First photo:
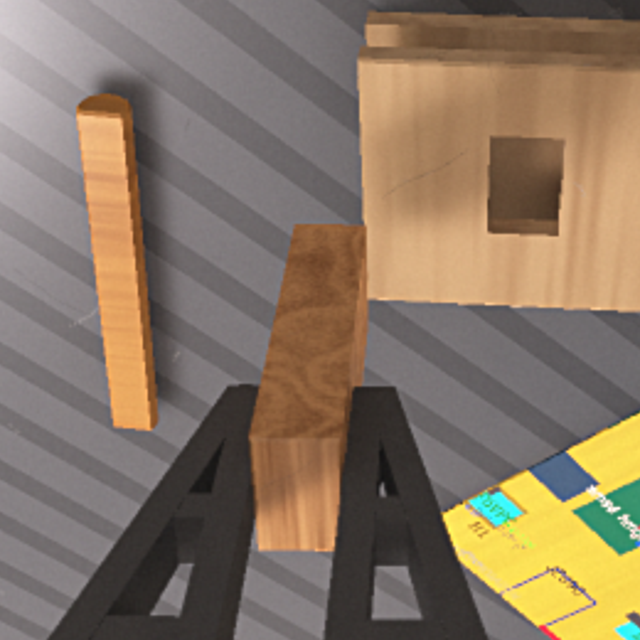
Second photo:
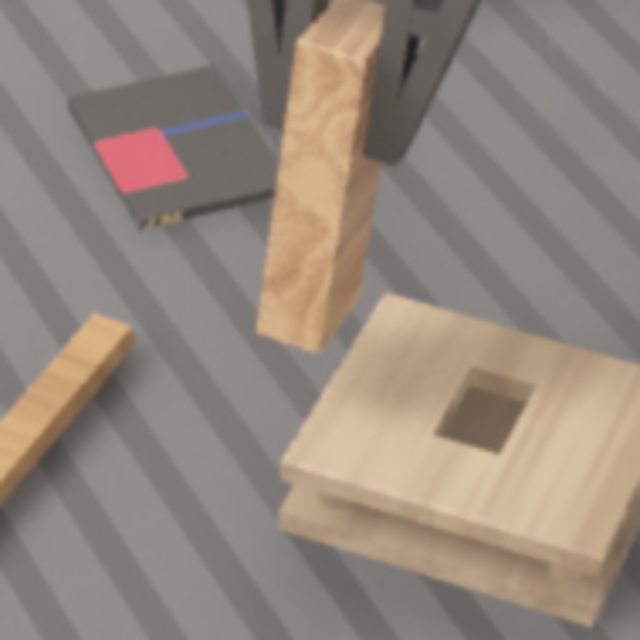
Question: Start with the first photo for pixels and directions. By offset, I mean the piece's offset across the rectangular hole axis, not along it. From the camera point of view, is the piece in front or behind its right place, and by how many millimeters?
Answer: Behind, 7.7 mm
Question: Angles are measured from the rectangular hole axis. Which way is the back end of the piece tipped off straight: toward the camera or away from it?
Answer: The back end is tipped toward the camera.
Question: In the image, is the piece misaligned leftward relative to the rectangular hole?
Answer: Yes
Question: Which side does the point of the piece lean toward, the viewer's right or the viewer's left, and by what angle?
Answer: The viewer's left, 3°
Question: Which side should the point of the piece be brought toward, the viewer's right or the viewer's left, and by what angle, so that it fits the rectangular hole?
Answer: The viewer's right, 3°
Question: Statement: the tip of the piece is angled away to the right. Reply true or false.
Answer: false
